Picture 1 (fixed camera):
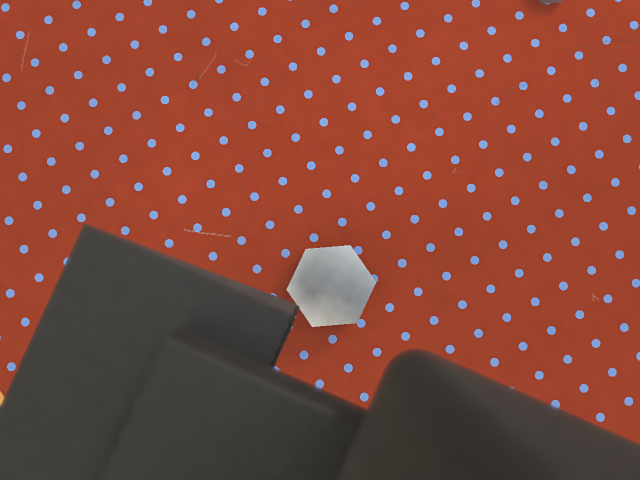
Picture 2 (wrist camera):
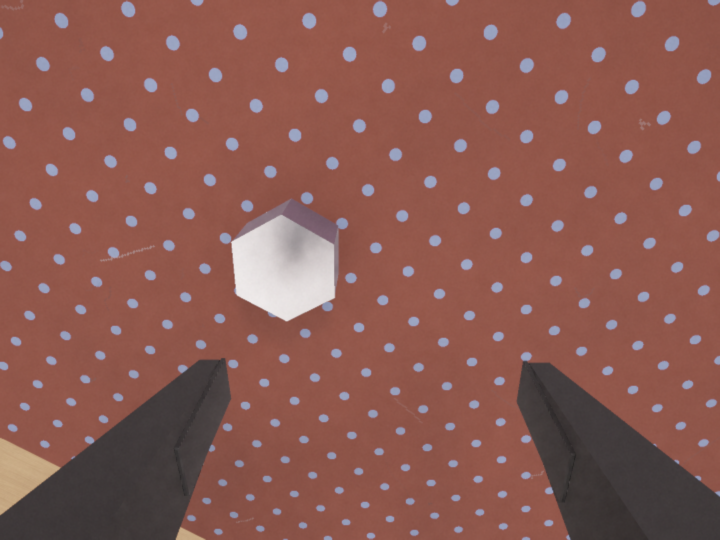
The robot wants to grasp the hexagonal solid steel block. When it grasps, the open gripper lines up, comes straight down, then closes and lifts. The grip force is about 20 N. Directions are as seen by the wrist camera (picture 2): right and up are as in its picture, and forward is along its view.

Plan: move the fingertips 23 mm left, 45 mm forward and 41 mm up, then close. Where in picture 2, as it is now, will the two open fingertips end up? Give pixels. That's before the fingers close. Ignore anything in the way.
[200, 238] and [412, 239]

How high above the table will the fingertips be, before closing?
3 mm

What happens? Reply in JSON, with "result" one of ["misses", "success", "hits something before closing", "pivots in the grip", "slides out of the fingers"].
{"result": "success"}
